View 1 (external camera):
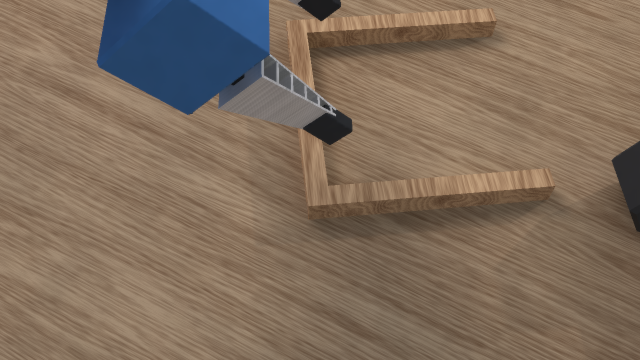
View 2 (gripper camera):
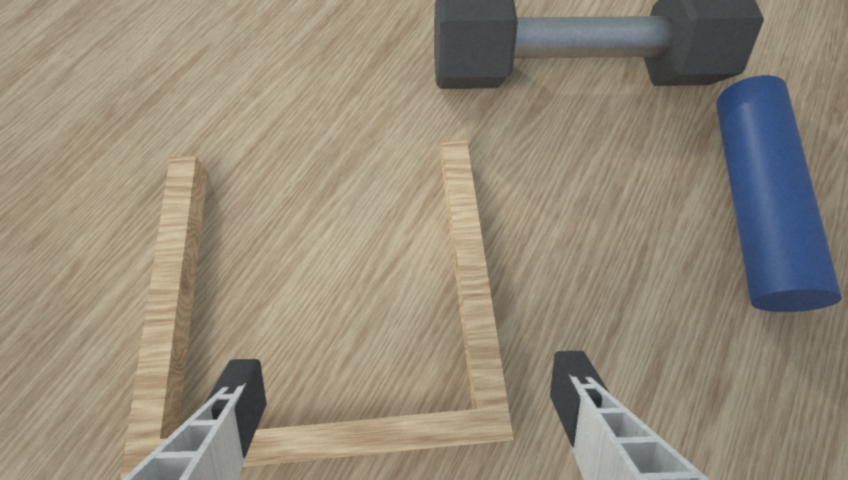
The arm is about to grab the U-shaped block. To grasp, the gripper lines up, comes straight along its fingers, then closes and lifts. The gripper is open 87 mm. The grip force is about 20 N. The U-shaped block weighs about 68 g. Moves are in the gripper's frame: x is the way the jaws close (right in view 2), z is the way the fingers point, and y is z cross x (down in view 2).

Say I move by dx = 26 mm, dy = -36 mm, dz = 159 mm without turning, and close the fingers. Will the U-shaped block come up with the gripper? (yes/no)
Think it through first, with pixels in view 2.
Open fingertips: (376, 159) and (522, 157)
Their height above the table: 9 mm
Way in: clear.
The fingers overlap it by 19 mm from their tips.
Width at the pads: 15 mm
Once gripped, the pads press on it head-on.
Weight: about 68 g
Center of mass: (324, 329)
The pads can hold that.
Answer: yes

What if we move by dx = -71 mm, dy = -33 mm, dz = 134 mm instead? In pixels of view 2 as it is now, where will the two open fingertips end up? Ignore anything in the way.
(192, 175) and (355, 173)

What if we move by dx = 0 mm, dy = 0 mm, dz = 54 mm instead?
(301, 298) and (513, 293)
